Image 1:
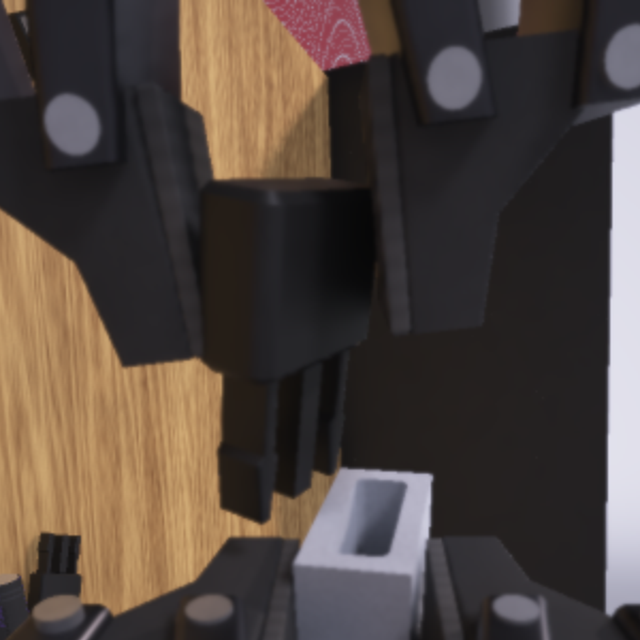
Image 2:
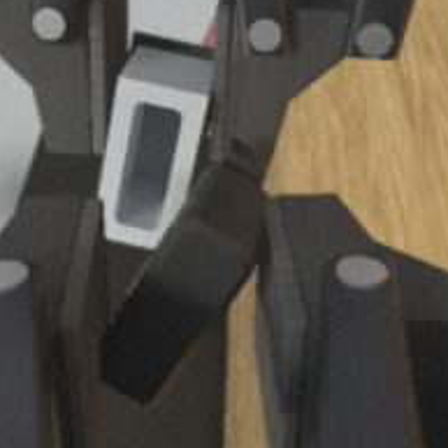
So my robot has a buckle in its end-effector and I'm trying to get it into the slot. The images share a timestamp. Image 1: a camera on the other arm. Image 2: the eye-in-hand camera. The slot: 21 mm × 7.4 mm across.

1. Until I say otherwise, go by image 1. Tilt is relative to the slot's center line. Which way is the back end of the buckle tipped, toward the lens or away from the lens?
Toward the lens

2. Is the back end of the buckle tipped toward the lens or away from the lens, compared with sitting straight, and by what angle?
Toward the lens, 3°

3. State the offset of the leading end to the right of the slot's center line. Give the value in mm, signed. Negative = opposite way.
-11.4

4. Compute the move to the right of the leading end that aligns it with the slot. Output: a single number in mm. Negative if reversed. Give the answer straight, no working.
11.4

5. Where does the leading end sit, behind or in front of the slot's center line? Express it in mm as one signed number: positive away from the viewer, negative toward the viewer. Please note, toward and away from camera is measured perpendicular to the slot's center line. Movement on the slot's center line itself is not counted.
3.2

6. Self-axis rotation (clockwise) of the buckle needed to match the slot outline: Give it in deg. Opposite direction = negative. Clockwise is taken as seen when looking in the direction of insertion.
-18

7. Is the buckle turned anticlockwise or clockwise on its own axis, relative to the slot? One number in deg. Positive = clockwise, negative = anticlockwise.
18

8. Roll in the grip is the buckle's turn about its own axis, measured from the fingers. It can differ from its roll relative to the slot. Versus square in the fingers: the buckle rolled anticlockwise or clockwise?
Clockwise

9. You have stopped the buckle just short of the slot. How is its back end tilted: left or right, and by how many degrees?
Right, 7°

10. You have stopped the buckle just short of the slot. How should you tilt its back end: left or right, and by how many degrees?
Left, 7°
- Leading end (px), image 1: [281, 488]
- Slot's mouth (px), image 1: [371, 513]
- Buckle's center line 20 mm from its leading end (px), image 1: [291, 336]
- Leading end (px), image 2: [221, 195]
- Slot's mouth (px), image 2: [147, 169]
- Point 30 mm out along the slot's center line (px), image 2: [111, 272]
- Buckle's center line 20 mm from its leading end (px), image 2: [194, 255]
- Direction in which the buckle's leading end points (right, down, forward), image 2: [0.22, -0.34, 0.91]
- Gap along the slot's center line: 2.4 mm
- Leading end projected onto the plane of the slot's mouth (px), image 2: [222, 188]
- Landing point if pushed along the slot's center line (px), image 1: [283, 505]
